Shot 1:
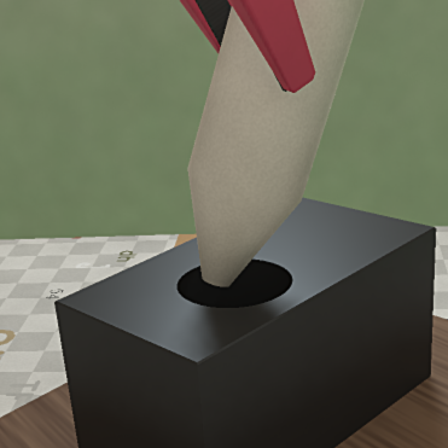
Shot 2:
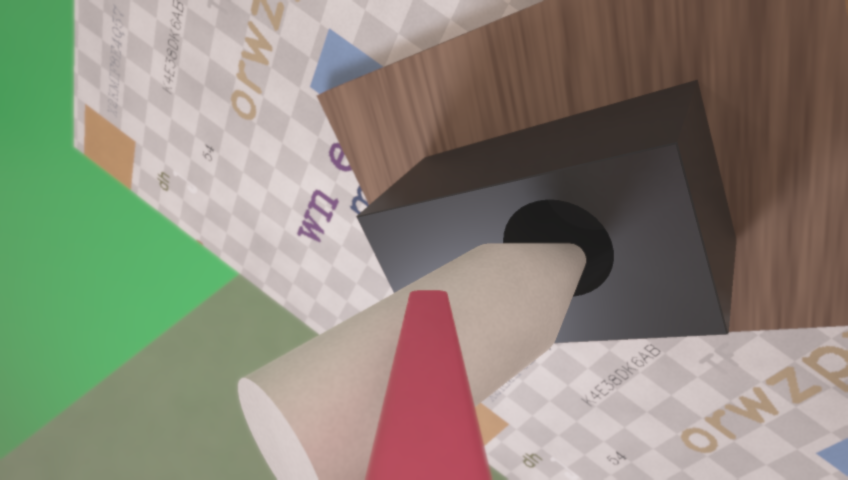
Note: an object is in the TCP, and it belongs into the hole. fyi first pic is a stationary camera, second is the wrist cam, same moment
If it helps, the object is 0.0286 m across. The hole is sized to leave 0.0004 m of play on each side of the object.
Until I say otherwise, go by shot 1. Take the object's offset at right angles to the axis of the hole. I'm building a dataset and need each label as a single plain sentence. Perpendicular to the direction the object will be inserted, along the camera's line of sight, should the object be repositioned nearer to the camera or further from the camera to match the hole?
It should be repositioned further from the camera.
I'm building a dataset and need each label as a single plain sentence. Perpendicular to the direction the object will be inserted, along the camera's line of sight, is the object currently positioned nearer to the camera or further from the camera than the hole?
It is positioned nearer to the camera.
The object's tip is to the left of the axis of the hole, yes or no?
yes
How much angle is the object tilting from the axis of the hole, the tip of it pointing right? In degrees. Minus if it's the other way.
-20
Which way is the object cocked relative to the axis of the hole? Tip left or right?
left
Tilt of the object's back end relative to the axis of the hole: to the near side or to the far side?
far side
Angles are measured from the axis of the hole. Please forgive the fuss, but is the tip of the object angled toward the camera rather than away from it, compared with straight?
Yes
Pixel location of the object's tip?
(215, 281)
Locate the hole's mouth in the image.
(234, 282)
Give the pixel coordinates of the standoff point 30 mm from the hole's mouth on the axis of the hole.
(226, 168)
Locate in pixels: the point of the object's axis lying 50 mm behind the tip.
(273, 84)
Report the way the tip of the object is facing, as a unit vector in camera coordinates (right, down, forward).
[-0.25, 0.92, 0.30]
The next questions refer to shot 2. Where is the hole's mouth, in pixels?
(556, 250)
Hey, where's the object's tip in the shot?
(574, 256)
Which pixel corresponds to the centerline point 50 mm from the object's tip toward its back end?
(430, 351)
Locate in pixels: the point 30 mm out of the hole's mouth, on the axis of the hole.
(519, 317)
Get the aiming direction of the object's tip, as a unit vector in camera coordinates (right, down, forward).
[0.74, -0.38, 0.56]
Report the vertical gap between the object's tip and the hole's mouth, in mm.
1.5 mm
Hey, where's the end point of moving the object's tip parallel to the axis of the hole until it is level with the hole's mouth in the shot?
(575, 253)
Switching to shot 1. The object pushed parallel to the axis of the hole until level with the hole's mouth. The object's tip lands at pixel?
(216, 286)
